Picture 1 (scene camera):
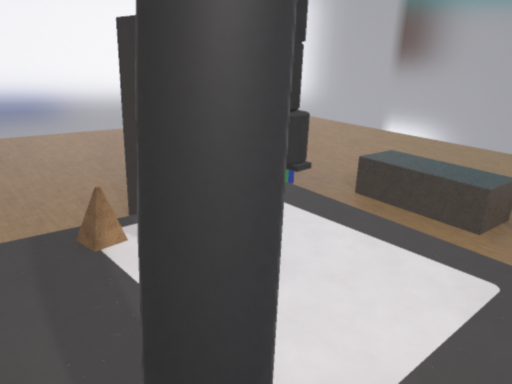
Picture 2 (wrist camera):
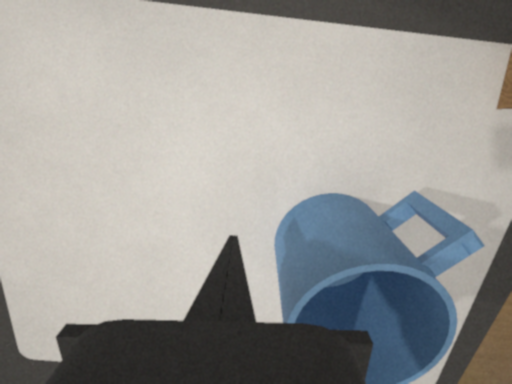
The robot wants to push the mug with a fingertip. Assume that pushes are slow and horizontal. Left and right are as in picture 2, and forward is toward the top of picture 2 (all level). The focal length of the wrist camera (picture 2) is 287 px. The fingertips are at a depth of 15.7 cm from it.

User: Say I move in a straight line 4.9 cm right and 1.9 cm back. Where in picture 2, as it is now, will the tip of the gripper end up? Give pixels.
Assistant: [320, 273]

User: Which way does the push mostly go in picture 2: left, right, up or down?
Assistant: right

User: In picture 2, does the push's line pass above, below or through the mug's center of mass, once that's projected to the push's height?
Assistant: Through it

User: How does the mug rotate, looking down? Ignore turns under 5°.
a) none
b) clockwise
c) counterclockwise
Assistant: a
